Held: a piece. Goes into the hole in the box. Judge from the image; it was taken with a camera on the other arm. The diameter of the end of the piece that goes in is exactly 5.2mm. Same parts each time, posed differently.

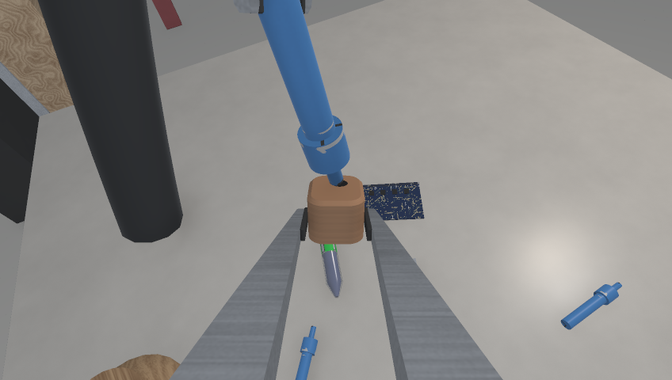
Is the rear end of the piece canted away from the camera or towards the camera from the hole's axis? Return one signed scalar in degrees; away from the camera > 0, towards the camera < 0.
-26

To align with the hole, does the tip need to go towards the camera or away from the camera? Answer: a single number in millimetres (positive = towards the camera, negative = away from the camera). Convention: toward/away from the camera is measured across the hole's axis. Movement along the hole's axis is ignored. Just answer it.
0
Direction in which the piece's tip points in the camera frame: [0.21, 0.61, 0.77]

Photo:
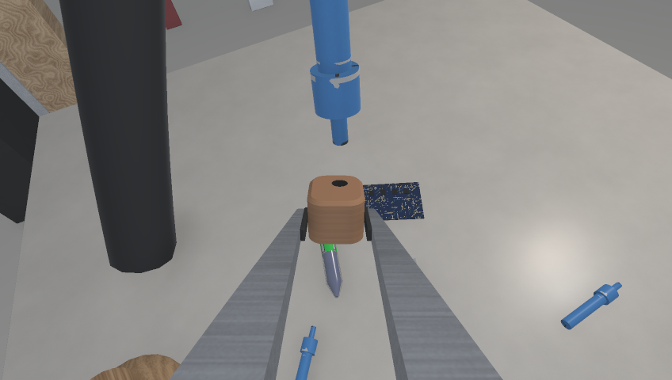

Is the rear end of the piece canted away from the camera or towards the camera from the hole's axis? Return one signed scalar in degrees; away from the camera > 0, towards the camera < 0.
-12

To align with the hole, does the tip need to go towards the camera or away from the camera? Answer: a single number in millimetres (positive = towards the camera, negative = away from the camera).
-4
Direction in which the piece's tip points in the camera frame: [0.08, 0.79, 0.61]

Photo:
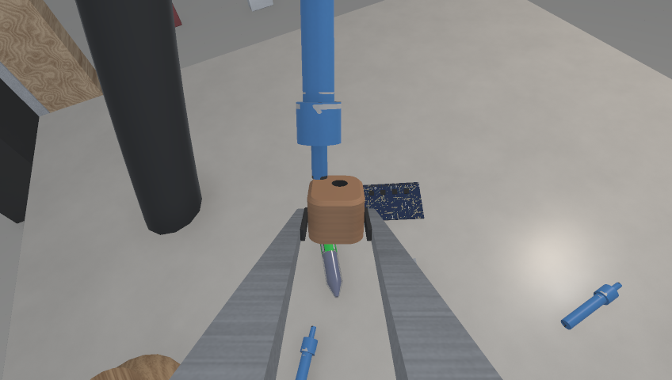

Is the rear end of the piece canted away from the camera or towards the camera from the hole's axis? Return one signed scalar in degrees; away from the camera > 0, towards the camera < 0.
10

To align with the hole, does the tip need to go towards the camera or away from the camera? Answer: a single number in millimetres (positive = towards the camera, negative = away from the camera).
-8
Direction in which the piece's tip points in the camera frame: [0.00, 0.96, 0.27]

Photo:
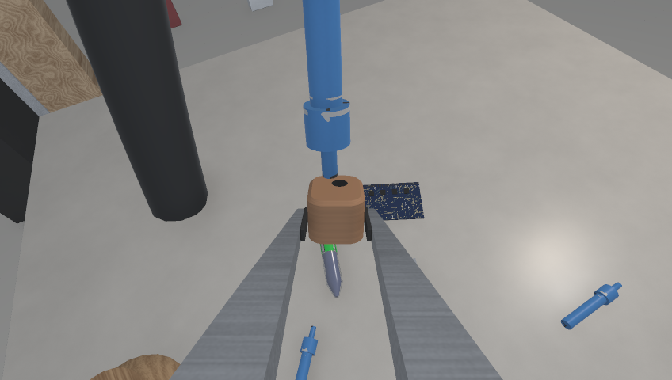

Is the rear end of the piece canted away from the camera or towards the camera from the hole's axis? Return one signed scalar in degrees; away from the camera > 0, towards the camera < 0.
-4

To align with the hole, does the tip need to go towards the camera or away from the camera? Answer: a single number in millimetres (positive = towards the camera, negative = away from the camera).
-6
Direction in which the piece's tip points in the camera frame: [0.04, 0.87, 0.50]

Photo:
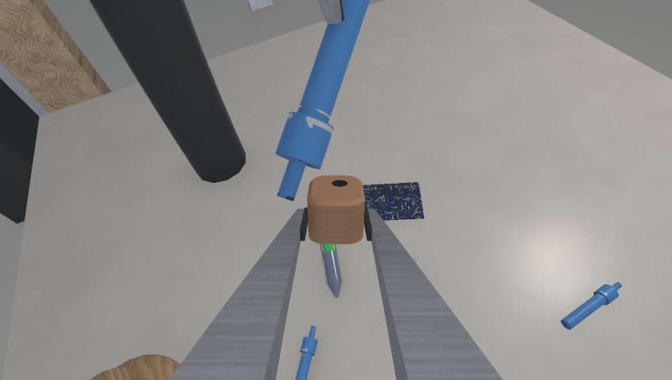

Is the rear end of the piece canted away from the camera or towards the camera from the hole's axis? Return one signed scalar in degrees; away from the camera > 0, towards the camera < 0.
27

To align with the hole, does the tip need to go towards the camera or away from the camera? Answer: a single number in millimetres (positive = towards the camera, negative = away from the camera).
-21
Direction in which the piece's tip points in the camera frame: [-0.32, 0.95, -0.04]
